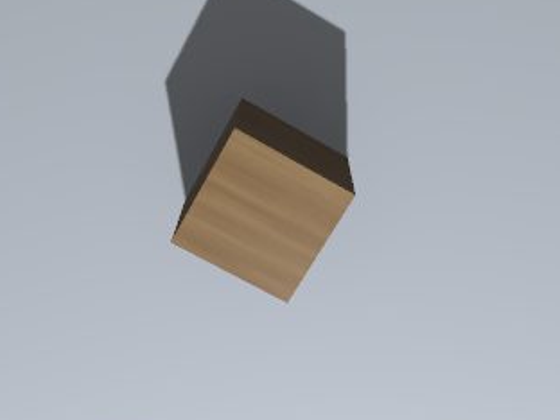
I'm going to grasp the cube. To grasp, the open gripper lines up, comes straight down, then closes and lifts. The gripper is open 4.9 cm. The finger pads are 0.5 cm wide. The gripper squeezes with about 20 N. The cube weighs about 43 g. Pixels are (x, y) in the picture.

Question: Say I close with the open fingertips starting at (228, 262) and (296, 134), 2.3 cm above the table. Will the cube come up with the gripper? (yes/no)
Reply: yes
